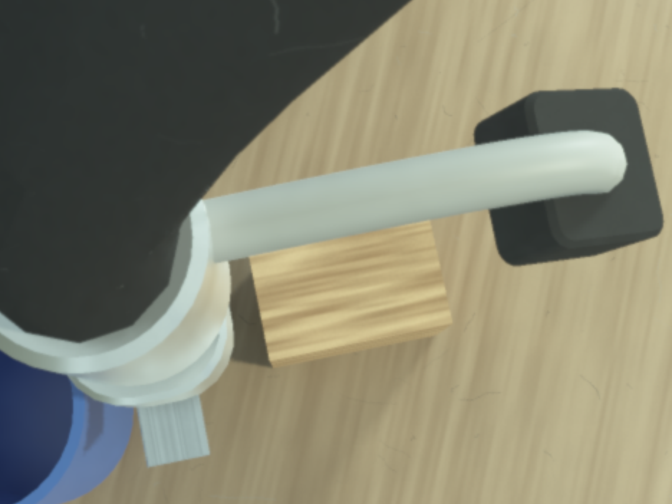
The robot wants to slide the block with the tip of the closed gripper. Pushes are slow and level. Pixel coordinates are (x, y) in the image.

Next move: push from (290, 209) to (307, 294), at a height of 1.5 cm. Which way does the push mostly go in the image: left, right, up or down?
down

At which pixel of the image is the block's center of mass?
(347, 294)

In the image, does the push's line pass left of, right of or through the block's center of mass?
Left of it

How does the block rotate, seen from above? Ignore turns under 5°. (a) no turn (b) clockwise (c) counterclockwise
c
